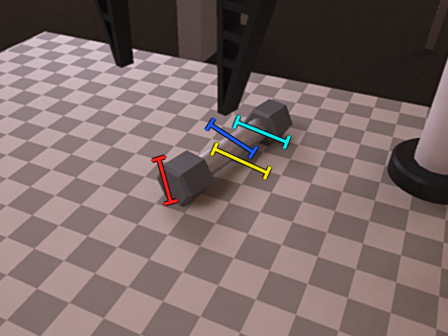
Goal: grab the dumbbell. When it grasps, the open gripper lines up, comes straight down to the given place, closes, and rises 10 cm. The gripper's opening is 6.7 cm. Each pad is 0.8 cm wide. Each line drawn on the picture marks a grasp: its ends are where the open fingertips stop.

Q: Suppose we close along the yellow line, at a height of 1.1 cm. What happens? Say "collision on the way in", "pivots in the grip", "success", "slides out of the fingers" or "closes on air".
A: success
